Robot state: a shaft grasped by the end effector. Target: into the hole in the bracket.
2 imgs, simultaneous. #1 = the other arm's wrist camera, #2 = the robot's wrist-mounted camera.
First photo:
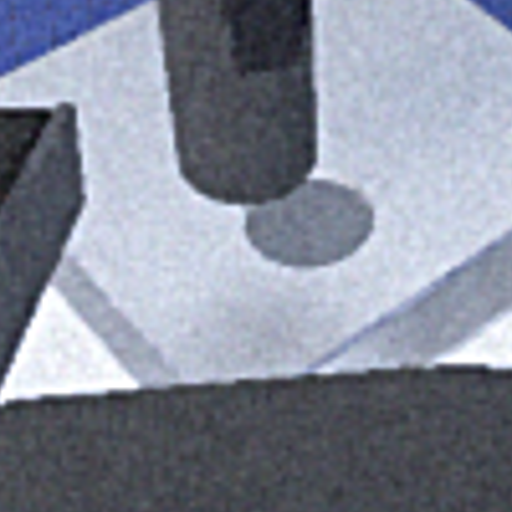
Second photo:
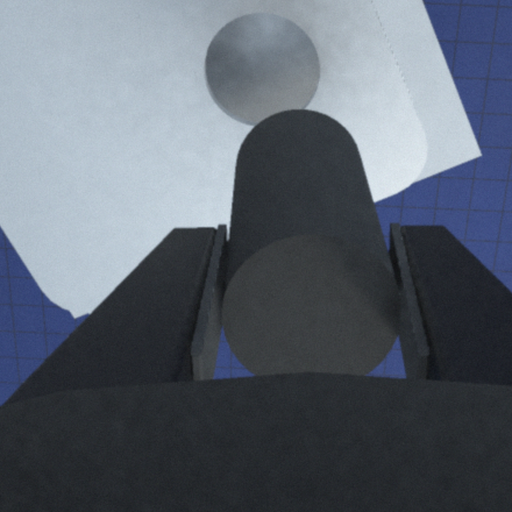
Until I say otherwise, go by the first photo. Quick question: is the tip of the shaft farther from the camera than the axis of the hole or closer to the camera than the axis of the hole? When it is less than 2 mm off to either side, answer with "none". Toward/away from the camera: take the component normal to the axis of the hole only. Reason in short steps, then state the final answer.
The first photo: tip at (247, 152), hole at (309, 217)
The second photo: tip at (298, 170), hole at (261, 71)
Let g be the gap along the axis, d the offset away from the first photo's camera, and s the offset to the right in the first photo
s ≈ -9.4 mm
In the first photo it looks 11.4 mm out along the axis: 0.66 g + 0.75 d + 0.02 s = 11.4
In the second photo it looks 9.5 mm across the axis (right is positive): -1.0 d - 0.02 s = 9.5
Solving: g = 28.1 mm, d = -9.3 mm
Final answer: Closer
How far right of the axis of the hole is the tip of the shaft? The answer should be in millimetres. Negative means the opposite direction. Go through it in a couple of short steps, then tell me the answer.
Tip at (247, 152), hole at (309, 217)
Gap along the axis ≈ 28.1 mm
Pushed straight in, it lands at (260, 262)
Its miss has a component of 52.8 px left
Scale that way ≈ 5.64 px/mm
Offset = 52.8 / 5.64 = 9.4 mm
Final answer: -9.4
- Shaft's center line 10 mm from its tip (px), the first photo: (244, 110)
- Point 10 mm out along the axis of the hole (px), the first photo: (306, 179)
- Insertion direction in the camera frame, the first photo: [0.01, 0.71, 0.70]
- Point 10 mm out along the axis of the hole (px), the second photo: (259, 85)
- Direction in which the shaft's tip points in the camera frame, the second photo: [-0.01, -0.41, 0.91]
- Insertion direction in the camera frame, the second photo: [0.02, -0.42, 0.91]
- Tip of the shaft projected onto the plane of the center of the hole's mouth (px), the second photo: (299, 121)
